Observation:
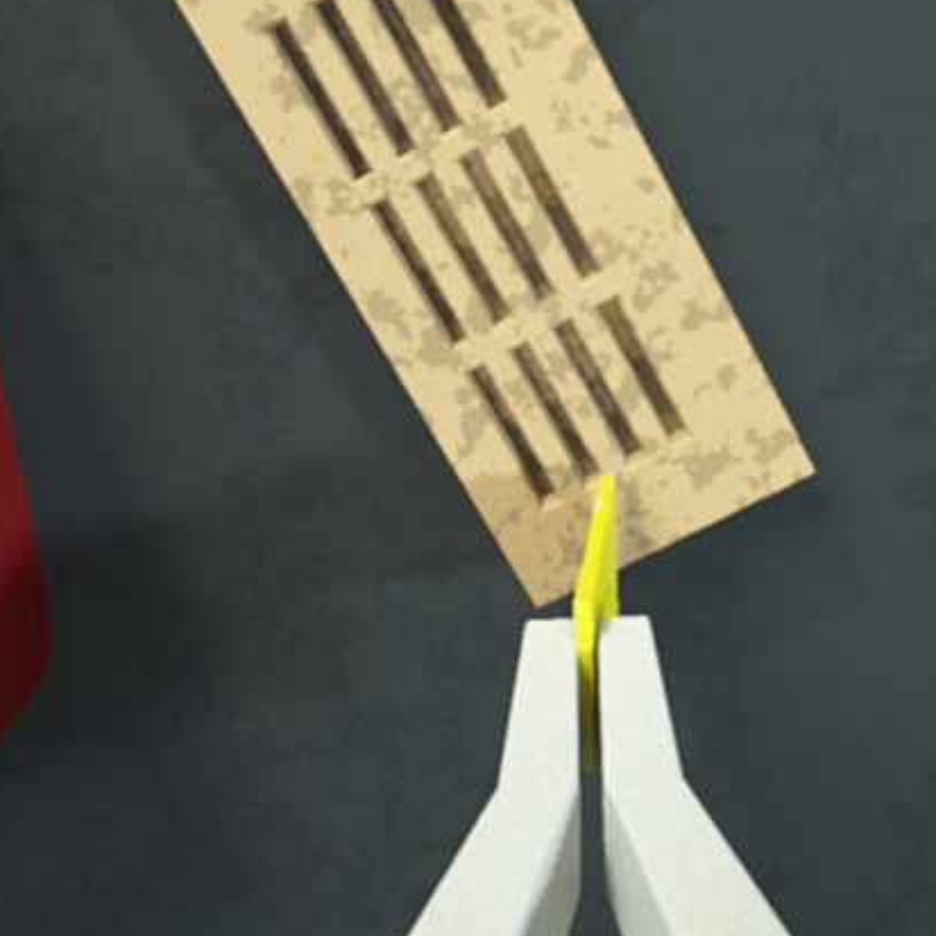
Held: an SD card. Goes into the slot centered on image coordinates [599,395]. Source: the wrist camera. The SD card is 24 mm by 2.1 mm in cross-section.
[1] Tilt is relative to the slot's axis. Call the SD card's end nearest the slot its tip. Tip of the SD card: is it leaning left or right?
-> Right.
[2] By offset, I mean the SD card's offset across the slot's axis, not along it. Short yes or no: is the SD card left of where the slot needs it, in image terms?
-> No
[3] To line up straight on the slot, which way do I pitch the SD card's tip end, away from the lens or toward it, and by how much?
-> Away from the lens, 3°
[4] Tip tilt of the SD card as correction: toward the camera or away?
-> As correction, the tip should be tilted 3° away from the camera.
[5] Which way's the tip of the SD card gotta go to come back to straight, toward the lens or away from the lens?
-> Away
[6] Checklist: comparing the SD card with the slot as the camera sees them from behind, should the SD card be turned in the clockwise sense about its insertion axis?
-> No
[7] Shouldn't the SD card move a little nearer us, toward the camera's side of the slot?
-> Yes
